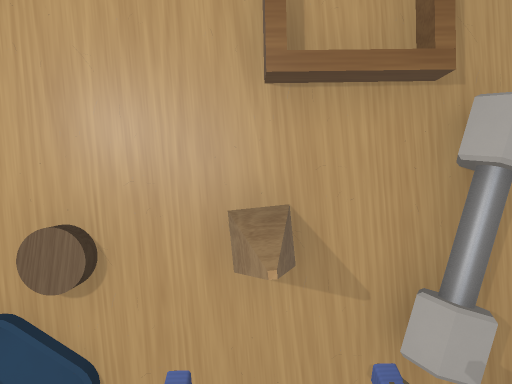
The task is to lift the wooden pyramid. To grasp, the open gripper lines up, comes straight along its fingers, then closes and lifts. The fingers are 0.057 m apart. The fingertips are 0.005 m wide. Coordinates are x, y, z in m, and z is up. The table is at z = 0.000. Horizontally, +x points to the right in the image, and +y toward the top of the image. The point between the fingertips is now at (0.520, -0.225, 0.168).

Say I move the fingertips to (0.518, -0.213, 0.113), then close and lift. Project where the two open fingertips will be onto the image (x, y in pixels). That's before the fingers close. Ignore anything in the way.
(205, 289) and (326, 285)

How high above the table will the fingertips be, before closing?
0.113 m

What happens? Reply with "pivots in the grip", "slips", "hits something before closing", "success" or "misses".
misses

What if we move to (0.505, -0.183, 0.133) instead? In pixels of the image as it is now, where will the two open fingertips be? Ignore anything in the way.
(167, 231) and (306, 227)

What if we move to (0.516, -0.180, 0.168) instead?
(178, 232) and (360, 228)

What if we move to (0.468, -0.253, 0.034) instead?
(146, 314) and (229, 311)
